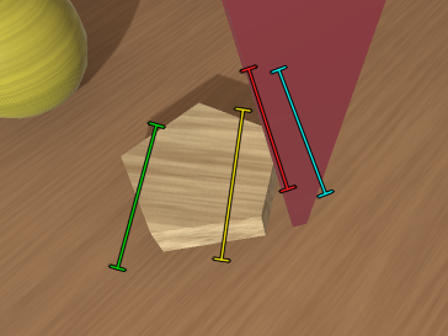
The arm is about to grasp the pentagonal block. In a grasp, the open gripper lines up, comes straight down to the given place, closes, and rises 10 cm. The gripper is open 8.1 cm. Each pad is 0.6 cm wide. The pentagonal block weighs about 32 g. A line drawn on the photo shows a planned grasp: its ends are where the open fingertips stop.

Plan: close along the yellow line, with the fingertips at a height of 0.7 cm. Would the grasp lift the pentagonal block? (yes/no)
yes
